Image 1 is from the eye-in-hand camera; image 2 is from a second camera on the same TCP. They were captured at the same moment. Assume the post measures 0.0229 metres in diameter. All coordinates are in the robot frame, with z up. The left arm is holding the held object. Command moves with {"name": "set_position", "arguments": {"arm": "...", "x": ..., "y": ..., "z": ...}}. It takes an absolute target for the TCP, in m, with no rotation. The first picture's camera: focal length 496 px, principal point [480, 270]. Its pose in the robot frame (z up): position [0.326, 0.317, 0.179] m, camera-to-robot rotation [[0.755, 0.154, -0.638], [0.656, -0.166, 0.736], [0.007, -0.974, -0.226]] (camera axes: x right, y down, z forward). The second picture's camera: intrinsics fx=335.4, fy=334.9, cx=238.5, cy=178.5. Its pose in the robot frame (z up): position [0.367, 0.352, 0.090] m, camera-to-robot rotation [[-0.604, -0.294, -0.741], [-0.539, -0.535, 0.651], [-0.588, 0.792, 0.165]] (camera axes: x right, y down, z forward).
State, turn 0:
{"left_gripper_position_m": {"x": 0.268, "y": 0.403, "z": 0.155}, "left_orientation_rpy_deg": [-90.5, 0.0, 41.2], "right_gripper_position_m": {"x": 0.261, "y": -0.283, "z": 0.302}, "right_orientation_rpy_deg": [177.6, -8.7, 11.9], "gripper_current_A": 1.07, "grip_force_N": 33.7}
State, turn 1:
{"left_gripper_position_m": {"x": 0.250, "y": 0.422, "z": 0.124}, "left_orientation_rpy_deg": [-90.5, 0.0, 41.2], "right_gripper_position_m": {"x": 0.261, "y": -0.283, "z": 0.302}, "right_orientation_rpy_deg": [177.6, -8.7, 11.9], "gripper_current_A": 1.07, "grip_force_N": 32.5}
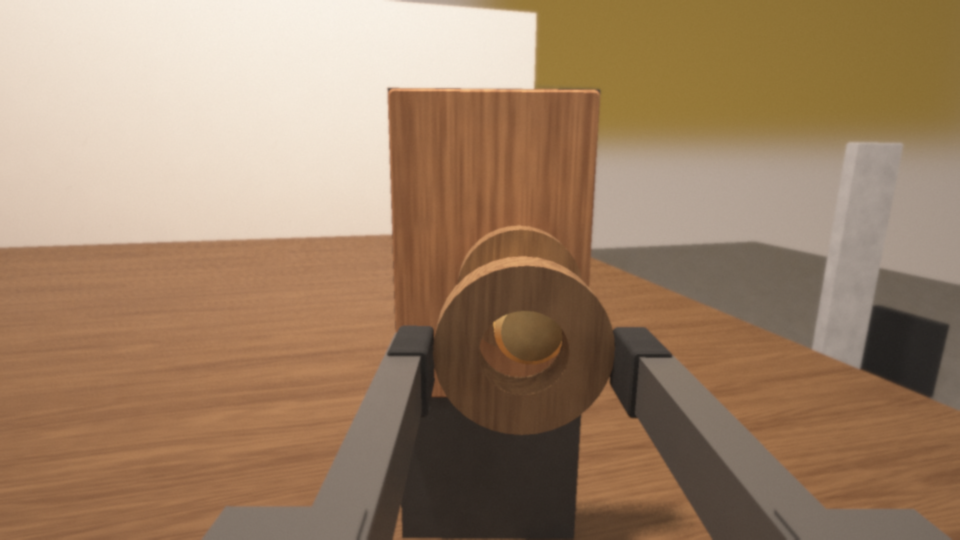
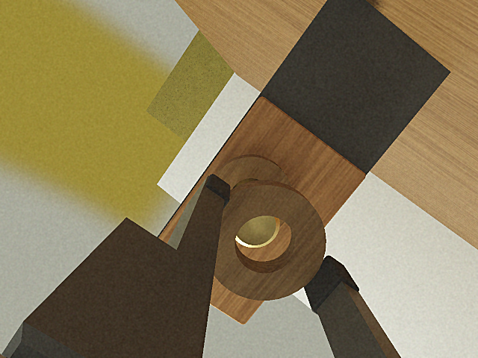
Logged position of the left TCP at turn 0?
{"x": 0.268, "y": 0.403, "z": 0.155}
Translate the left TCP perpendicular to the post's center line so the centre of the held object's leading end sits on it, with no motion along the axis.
{"name": "set_position", "arguments": {"arm": "left", "x": 0.253, "y": 0.425, "z": 0.124}}
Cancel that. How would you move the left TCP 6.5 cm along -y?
{"name": "set_position", "arguments": {"arm": "left", "x": 0.250, "y": 0.357, "z": 0.124}}
